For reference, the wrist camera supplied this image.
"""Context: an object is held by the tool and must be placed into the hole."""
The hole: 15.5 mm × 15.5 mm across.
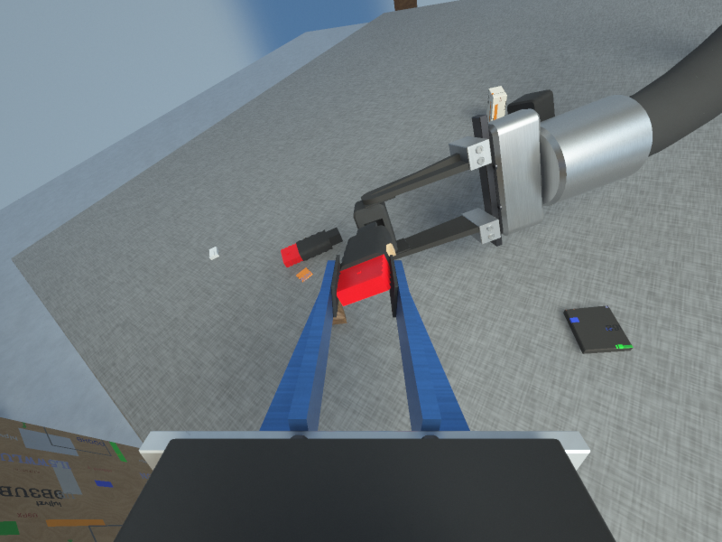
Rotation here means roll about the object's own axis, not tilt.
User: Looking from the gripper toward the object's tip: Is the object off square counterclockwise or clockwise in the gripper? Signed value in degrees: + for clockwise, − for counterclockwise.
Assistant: -25
